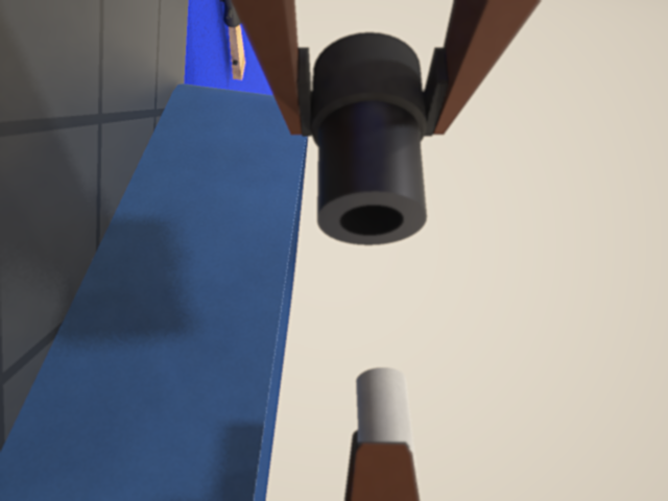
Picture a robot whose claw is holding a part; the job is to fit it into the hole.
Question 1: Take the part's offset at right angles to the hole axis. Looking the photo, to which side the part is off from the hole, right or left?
Right
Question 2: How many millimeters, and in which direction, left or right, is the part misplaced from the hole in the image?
0.6 mm, right
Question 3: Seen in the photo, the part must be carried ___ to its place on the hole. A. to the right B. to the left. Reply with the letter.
B
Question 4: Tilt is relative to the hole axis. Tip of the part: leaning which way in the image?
Left
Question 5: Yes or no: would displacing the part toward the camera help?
Yes
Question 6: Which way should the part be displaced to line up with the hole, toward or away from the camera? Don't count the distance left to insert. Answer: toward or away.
toward
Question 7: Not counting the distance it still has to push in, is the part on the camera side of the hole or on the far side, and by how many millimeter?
On the far side, 18.0 mm.
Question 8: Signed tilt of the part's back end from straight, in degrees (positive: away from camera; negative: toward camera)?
-18°
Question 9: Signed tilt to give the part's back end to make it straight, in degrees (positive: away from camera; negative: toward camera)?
+18°
